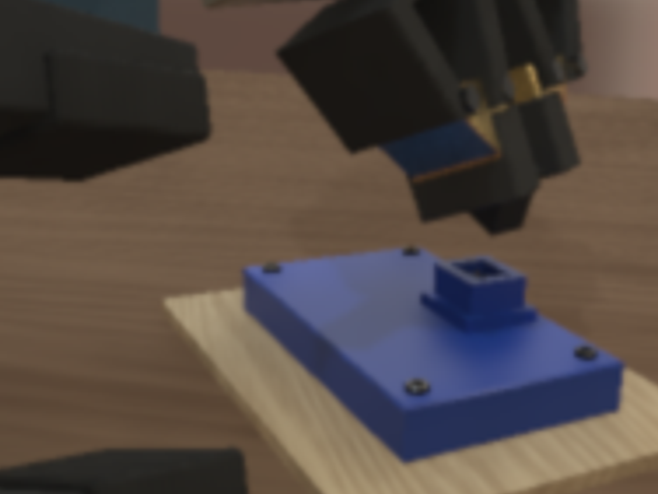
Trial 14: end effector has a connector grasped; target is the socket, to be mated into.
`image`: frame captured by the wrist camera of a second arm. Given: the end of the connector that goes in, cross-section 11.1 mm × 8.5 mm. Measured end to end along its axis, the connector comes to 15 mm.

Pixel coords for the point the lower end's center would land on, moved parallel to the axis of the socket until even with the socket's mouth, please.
(487, 271)

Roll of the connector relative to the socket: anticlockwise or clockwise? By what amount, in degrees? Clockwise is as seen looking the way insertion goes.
Unclear from this view: probably between 2 degrees anticlockwise and 33 degrees anticlockwise. A closer look or another angle would help.

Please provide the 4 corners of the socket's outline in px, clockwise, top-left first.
(449, 263), (483, 259), (511, 274), (476, 279)

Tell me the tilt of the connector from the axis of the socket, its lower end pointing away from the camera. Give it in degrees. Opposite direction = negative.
20

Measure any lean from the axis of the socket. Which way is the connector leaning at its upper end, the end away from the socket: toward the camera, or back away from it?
Toward the camera

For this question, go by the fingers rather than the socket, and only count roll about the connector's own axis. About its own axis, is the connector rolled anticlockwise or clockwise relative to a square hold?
clockwise

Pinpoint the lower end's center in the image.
(490, 218)

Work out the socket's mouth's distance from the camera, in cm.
21.1 cm

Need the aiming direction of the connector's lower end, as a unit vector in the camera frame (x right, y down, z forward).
[-0.23, 0.75, 0.62]

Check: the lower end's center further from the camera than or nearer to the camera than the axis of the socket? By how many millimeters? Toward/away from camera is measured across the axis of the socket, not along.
Unclear from this view: somewhere between 8.0 mm nearer and 3.0 mm further. A closer look or another angle would help.

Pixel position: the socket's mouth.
(479, 268)

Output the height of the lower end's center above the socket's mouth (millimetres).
11.8 mm
